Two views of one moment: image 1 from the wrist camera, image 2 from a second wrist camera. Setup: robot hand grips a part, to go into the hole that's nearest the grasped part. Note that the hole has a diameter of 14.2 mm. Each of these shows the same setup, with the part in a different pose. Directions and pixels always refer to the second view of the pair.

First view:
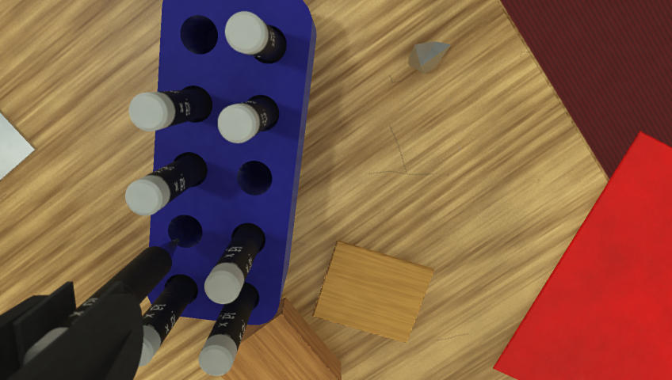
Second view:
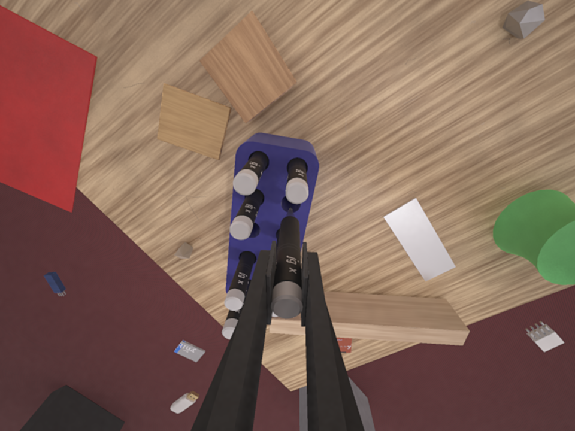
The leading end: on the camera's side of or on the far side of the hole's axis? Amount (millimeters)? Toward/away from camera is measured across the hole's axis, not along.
1 mm to the camera's side
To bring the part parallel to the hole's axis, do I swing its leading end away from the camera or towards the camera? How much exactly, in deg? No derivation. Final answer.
0 deg
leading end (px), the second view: (290, 208)
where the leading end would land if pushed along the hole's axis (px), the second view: (291, 203)

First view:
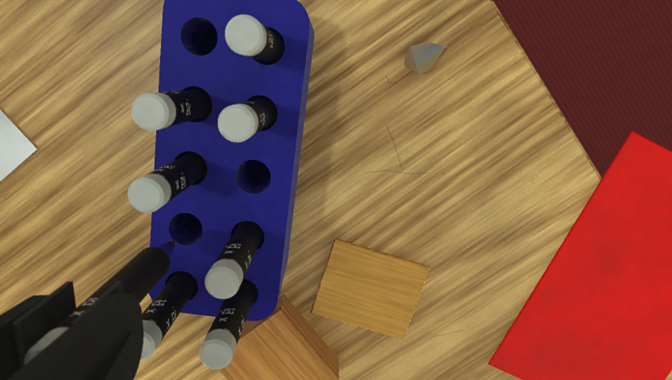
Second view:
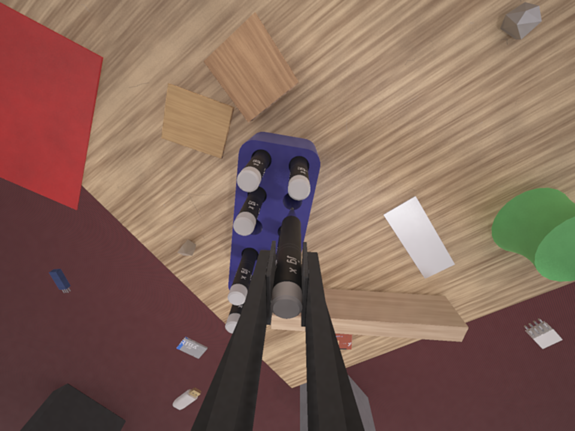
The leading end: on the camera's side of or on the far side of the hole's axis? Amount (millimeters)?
1 mm to the camera's side
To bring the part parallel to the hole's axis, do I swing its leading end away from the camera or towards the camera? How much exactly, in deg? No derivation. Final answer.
0 deg
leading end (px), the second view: (292, 208)
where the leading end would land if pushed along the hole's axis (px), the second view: (292, 200)

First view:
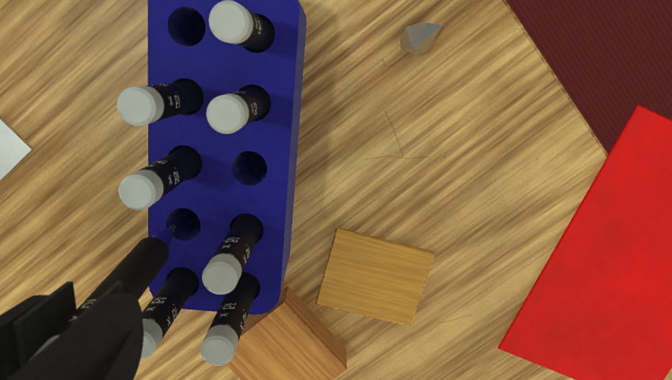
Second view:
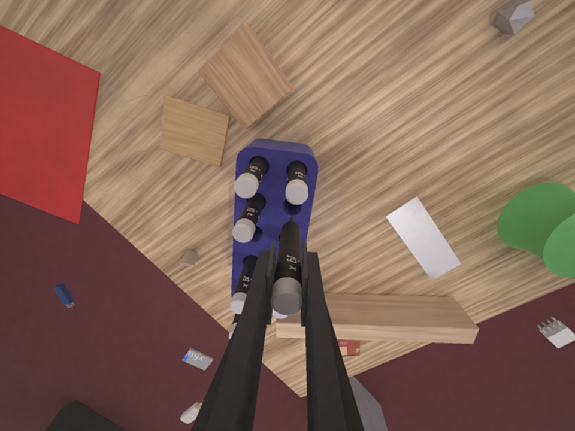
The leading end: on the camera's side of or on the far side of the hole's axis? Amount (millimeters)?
3 mm to the far side
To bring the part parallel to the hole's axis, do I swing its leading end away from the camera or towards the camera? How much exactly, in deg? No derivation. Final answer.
4 deg towards
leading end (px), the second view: (291, 216)
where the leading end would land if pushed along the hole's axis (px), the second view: (291, 210)

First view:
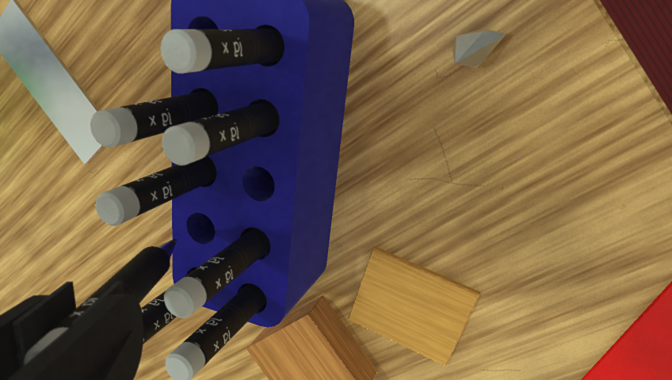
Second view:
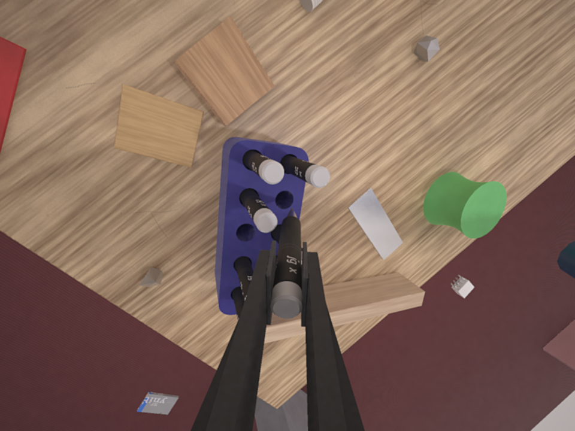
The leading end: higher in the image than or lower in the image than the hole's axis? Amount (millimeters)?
1 mm lower
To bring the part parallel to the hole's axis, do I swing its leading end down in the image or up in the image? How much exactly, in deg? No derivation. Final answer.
5 deg down
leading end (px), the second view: (292, 208)
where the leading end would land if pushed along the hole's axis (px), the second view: (284, 201)

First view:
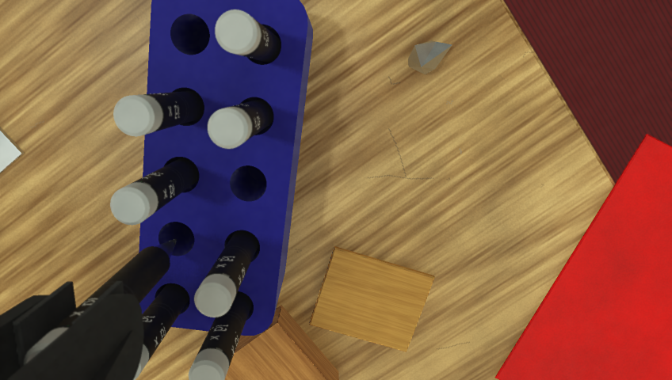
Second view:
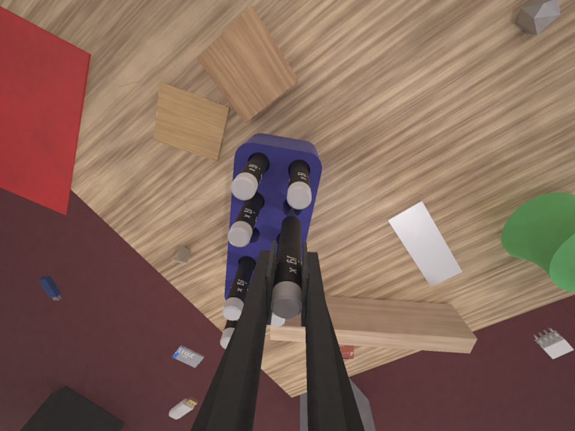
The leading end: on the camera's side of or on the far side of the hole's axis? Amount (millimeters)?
0 mm
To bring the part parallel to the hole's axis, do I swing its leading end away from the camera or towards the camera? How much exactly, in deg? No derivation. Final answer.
0 deg
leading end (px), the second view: (292, 208)
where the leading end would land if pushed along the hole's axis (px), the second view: (292, 207)
